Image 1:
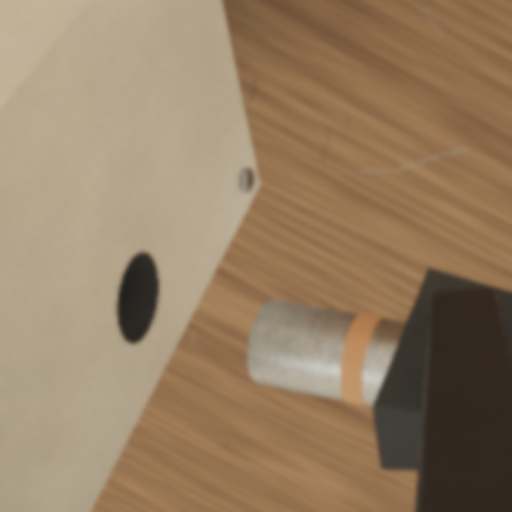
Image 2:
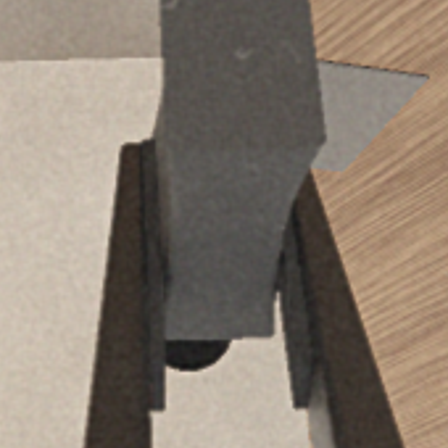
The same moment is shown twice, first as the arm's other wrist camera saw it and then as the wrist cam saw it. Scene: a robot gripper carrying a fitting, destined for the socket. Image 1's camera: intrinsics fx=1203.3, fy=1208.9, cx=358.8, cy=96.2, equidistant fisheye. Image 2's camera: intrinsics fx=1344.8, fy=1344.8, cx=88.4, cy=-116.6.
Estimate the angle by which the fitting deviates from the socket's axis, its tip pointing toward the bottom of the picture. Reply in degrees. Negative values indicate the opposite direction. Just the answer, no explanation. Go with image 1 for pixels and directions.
-2

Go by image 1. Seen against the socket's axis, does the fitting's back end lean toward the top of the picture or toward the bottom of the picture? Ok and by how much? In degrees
down, 2°

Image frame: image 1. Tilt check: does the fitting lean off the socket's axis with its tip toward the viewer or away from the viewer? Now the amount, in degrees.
away, 1°

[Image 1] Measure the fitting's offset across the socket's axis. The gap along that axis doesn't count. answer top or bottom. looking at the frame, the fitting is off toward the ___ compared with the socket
bottom

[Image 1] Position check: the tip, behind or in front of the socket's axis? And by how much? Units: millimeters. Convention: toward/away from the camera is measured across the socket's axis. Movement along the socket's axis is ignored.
in front, 0.7 mm
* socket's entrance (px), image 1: (138, 297)
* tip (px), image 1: (264, 340)
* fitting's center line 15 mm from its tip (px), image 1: (375, 361)
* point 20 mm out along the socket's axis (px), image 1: (276, 318)
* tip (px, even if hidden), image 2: (203, 290)
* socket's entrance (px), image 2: (187, 324)
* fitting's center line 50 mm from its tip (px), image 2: (225, 103)
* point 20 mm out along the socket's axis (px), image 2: (189, 265)
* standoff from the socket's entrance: 19.0 mm
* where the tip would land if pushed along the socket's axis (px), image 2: (199, 345)
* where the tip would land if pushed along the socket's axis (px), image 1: (133, 320)

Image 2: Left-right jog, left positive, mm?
1.8 mm

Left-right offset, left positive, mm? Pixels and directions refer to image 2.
-1.8 mm
